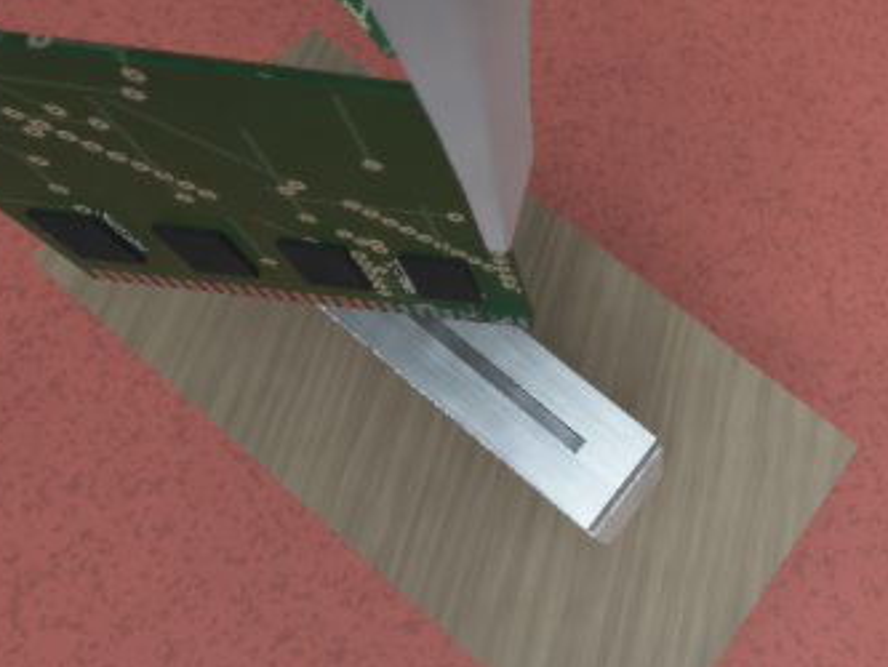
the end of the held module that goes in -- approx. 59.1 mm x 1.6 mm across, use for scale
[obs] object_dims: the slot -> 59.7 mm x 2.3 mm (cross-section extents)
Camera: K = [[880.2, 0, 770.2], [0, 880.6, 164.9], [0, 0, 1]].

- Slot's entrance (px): [423, 317]
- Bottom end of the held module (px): [318, 299]
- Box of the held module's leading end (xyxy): [101, 269, 528, 328]
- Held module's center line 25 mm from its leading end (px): [245, 214]
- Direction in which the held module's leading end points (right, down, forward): [-0.11, 0.51, 0.85]
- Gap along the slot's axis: 6 mm
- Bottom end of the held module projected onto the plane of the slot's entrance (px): [332, 309]
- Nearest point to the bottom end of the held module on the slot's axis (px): [413, 306]
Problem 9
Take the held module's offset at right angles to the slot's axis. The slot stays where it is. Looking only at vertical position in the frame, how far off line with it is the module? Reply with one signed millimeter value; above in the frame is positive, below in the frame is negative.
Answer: +1 mm
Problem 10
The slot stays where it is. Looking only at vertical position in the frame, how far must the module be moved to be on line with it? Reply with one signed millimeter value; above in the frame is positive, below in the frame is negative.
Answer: -1 mm
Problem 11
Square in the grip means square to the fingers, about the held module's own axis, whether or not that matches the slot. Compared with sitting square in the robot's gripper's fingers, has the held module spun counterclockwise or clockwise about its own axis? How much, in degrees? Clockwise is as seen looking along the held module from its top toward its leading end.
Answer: 0°
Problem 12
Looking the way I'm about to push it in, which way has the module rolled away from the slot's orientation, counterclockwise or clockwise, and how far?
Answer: Counterclockwise, 31°.
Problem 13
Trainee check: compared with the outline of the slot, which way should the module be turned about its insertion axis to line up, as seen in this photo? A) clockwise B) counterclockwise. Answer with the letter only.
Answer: A
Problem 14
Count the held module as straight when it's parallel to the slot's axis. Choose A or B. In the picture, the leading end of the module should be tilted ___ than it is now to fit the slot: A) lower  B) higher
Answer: B
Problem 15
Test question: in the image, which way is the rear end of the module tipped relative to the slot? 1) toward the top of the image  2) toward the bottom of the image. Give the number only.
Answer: 1
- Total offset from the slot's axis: 13 mm
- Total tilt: 6°
